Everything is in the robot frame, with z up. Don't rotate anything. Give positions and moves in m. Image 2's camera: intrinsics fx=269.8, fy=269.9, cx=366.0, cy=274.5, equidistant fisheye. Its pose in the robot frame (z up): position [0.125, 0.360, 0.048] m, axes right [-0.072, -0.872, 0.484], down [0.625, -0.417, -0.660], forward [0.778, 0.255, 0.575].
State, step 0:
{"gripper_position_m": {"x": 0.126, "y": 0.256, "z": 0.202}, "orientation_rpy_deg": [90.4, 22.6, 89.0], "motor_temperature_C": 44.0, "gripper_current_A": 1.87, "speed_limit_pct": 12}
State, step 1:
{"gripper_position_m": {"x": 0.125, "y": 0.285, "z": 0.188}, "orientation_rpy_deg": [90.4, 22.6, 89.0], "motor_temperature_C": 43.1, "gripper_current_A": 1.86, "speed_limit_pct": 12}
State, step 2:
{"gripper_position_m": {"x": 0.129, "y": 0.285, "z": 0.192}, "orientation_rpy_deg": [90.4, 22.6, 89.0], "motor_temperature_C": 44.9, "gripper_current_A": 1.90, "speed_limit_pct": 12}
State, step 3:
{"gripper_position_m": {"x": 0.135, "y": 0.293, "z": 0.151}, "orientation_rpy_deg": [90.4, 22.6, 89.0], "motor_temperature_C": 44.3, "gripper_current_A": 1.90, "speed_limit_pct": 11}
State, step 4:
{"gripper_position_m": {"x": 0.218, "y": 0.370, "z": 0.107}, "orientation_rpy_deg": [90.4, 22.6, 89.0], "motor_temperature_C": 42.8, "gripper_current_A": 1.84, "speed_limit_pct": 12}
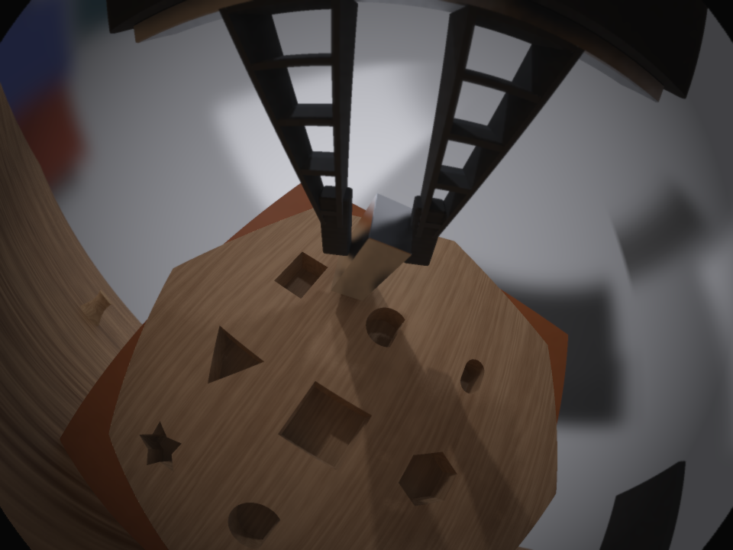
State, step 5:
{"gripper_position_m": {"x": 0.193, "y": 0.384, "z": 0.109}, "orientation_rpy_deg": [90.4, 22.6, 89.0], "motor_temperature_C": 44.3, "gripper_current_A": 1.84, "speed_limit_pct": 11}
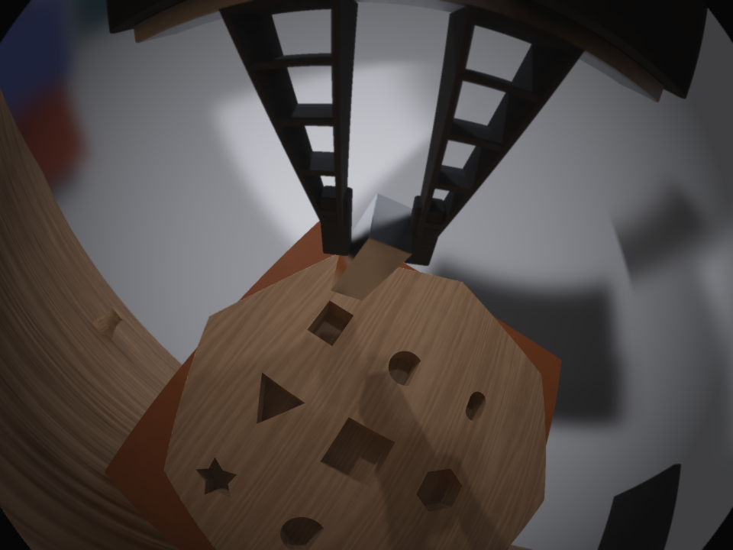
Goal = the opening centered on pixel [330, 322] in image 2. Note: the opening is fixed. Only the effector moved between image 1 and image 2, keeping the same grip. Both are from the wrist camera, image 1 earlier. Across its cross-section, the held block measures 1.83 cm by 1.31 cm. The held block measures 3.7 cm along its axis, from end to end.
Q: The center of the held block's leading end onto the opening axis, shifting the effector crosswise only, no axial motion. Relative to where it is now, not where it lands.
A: {"x": 0.000, "y": 0.000, "z": -0.010}

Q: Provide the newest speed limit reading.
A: 11%

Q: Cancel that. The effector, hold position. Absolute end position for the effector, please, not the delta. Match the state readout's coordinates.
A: {"x": 0.193, "y": 0.384, "z": 0.109}
